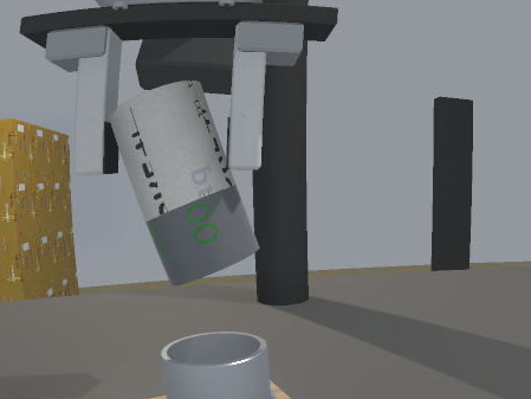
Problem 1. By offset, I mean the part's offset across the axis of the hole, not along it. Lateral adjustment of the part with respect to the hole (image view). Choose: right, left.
Left

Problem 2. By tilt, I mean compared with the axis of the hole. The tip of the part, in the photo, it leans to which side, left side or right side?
right

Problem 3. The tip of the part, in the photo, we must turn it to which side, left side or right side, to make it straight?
left
